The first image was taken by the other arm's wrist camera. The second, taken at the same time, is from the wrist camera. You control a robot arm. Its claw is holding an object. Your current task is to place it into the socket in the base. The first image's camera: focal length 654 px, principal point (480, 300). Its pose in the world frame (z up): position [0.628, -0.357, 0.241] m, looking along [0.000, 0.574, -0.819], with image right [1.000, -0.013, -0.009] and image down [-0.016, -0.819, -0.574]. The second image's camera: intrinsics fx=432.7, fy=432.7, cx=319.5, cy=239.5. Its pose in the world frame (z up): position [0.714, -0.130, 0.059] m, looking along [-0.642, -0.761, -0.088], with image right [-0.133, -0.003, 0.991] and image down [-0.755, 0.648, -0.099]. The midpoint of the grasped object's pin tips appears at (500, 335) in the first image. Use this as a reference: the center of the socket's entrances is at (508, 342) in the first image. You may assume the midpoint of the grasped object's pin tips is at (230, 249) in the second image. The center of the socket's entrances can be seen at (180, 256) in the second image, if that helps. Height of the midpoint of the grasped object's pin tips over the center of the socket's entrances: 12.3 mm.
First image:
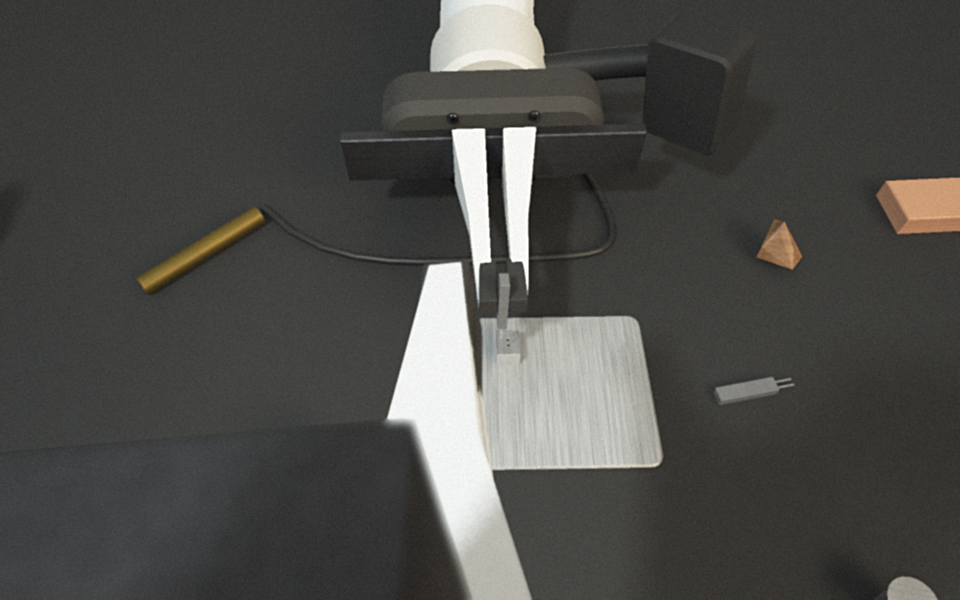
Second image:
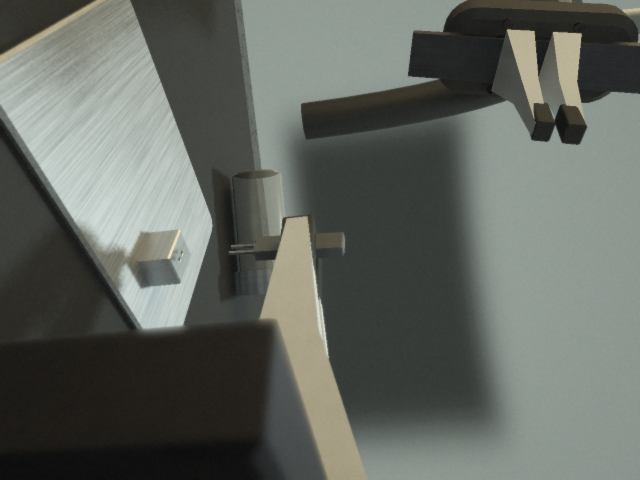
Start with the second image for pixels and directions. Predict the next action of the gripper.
Swing the object's rear end 3° toward the top of the picture and 6° further from the camera, pivoting on its tip. Shift the object 5.5 mm nearer to the camera. Then guide it straight in.
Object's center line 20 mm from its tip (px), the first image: (502, 302)
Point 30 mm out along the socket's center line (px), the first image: (510, 300)
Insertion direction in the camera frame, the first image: [0.01, 0.57, 0.82]
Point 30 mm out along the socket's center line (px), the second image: (288, 245)
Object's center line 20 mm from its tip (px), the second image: (298, 246)
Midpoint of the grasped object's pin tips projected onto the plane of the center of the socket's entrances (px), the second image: (188, 254)
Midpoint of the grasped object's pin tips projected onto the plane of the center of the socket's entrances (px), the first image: (500, 351)
